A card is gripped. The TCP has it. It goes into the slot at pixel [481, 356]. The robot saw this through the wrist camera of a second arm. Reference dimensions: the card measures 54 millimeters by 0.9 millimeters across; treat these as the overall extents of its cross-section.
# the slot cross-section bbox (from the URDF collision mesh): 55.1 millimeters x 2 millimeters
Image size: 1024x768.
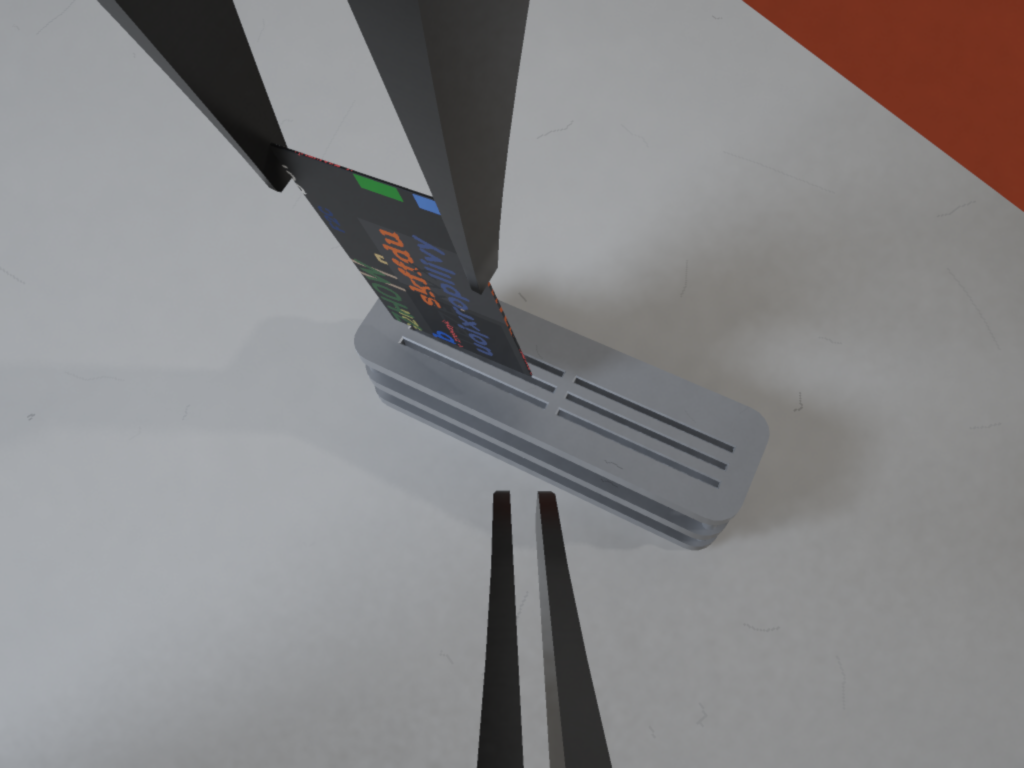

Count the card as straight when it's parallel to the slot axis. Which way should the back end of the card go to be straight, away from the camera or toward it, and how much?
Toward the camera, 2 degrees.
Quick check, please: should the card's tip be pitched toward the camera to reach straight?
No
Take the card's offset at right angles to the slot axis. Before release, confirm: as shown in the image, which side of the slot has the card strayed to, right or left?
Left
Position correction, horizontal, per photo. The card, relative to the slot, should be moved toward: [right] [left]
Right
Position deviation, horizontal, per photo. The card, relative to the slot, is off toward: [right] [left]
Left
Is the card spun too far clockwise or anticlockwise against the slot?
clockwise
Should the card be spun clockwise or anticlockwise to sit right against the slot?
anticlockwise
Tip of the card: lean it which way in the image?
Left
